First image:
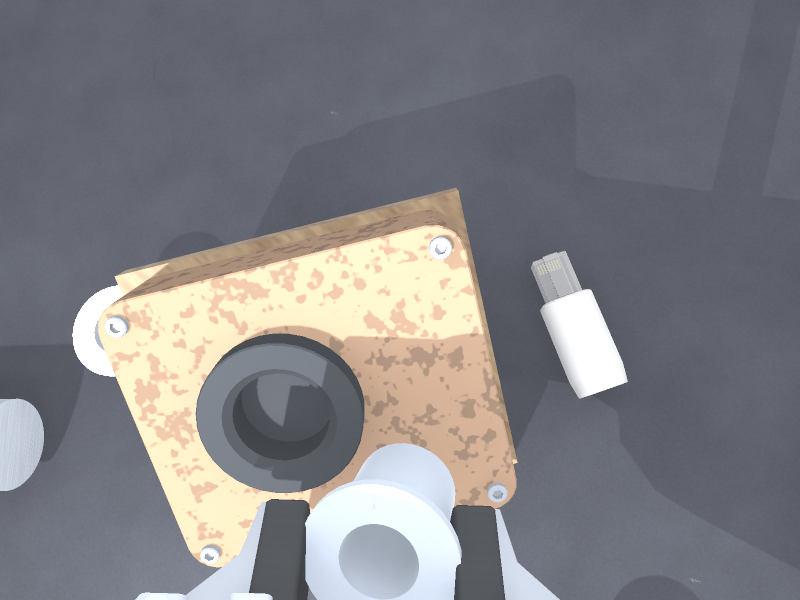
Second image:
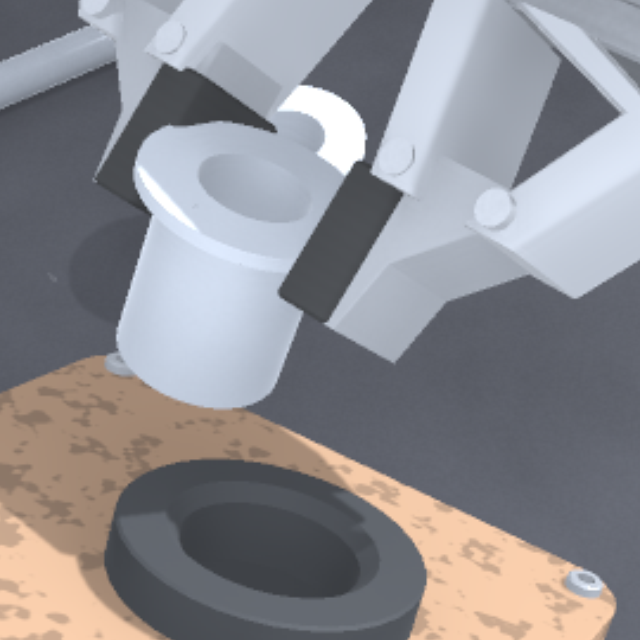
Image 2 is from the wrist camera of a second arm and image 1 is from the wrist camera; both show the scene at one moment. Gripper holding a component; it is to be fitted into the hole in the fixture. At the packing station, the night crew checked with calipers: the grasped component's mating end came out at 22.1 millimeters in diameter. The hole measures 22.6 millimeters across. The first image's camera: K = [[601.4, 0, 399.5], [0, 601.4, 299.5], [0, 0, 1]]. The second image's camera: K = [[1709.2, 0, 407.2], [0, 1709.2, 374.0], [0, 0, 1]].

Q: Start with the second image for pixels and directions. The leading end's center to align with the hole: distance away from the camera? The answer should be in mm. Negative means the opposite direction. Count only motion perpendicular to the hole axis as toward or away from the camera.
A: -27.5

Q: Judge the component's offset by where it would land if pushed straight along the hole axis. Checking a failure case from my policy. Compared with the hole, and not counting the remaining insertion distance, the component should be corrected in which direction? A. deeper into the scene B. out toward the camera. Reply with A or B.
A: B

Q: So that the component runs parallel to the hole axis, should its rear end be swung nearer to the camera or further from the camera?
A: further

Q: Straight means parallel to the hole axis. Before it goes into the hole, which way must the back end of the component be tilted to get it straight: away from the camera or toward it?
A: The back end must be tilted 12° away from the camera.

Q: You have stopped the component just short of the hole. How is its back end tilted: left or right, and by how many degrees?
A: Right, 5°
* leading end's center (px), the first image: [405, 490]
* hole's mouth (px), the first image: [279, 422]
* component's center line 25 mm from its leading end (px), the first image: [380, 555]
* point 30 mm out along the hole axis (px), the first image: [249, 502]
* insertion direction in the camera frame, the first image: [-0.01, -0.29, 0.96]
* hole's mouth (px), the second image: [274, 536]
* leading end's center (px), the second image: [198, 353]
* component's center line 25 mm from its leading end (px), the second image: [251, 200]
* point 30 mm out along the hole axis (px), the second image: [336, 313]
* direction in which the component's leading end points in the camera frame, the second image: [-0.33, 0.76, 0.56]
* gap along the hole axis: 8.9 mm
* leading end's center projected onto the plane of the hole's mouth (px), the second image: [183, 412]
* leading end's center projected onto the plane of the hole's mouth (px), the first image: [405, 467]

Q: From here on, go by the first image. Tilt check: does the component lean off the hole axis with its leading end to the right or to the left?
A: right

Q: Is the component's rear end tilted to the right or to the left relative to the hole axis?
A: left
